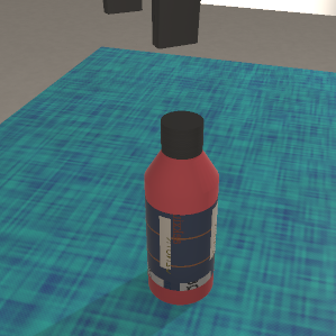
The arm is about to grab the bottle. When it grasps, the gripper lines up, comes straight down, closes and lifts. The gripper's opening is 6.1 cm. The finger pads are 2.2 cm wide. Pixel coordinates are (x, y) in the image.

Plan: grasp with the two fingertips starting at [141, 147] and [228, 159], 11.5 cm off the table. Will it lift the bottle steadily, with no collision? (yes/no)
yes
